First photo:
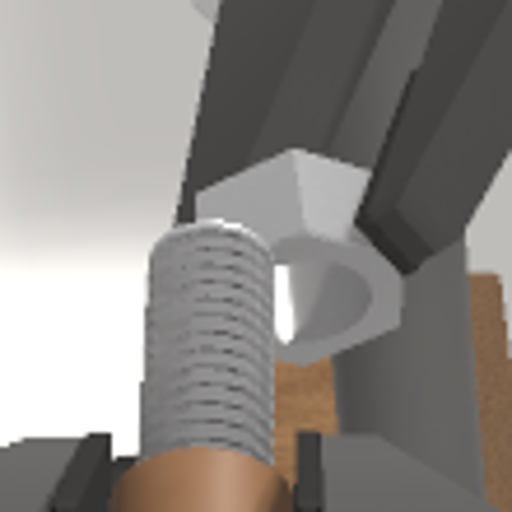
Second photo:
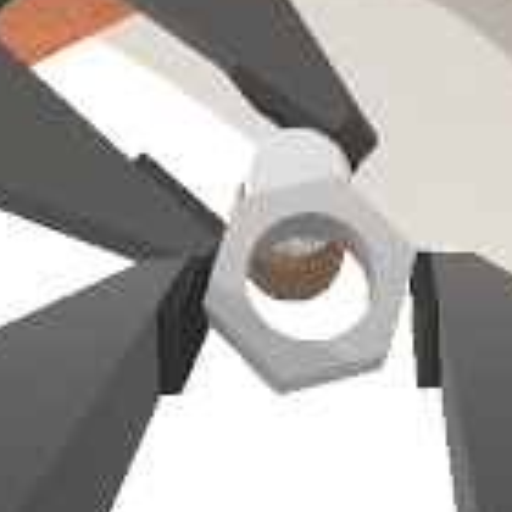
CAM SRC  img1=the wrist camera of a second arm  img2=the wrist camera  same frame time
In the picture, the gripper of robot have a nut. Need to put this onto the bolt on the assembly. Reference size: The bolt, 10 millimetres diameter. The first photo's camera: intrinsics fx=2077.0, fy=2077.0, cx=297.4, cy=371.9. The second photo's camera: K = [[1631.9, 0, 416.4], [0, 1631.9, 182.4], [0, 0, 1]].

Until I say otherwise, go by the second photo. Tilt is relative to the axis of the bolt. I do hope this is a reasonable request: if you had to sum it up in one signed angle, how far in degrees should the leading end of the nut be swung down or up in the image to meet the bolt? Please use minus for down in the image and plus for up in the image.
+8°
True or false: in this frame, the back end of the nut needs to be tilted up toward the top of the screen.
False
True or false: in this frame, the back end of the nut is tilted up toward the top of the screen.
True
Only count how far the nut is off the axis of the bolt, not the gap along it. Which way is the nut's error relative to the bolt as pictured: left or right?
Right
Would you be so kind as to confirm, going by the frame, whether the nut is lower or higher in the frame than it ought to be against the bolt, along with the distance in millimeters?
Lower, 11.1 mm
